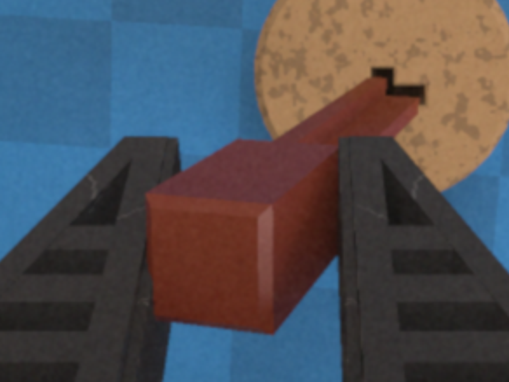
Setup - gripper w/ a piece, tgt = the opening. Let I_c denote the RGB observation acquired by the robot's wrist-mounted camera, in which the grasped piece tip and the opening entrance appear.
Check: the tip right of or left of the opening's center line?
Left

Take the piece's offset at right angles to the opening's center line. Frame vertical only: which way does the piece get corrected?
Toward the bottom

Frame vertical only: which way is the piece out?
Toward the top

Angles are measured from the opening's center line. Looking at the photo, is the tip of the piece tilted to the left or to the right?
To the right.

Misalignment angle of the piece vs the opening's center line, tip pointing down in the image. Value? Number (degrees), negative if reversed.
+1
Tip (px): (393, 103)
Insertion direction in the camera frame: [0.10, -0.19, 0.98]
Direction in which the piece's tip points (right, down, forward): [0.29, -0.17, 0.94]

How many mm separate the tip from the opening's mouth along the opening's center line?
Unclear from nearly end-on: about 1 to 20 mm. A look from the side would settle it.
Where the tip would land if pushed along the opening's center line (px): (394, 91)
